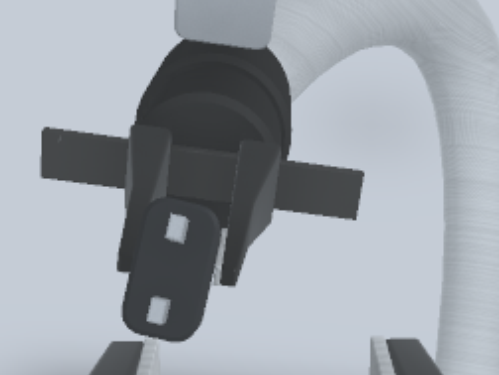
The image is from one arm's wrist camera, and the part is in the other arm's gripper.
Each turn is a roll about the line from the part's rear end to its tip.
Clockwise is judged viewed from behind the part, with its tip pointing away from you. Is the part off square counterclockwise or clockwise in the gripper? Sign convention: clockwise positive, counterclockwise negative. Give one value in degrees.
-6

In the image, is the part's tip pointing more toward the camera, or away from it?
toward

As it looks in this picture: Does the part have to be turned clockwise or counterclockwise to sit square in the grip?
counterclockwise
